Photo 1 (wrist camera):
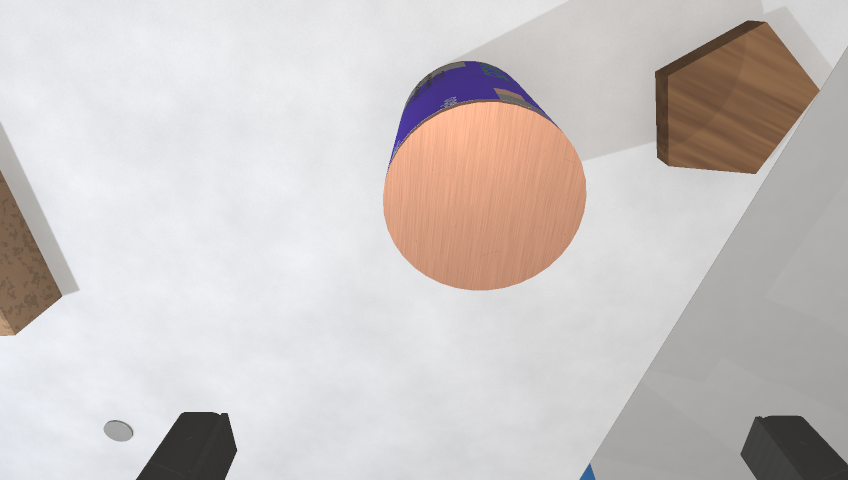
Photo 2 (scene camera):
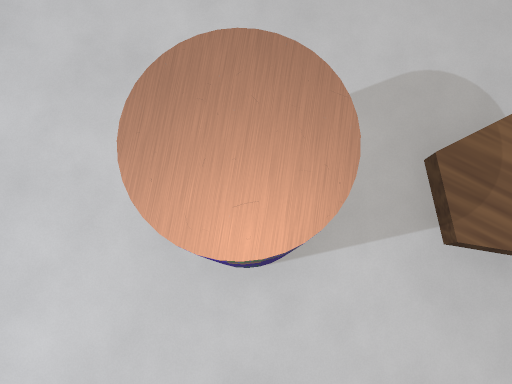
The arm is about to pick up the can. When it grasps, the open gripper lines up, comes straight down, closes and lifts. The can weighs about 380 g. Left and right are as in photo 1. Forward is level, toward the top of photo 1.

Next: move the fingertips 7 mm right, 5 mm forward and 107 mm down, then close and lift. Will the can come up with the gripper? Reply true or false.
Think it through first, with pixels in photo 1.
Open fingertips: (351, 196) and (606, 196)
Their height above the table: 103 mm
Way in: clear.
The fingers overlap it by 7 mm from their tips.
Width at the pads: 73 mm
Once gripped, the pads press on it head-on.
Weight: about 380 g
Center of mass: (473, 159), 1 mm horizontally from the middle of where it's gripped
The pads can hold that.
Answer: true

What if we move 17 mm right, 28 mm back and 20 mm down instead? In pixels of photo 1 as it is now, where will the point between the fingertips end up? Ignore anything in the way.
(540, 449)

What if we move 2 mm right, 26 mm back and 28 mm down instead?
(477, 419)

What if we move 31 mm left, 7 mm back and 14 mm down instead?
(336, 404)

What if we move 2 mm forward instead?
(487, 426)
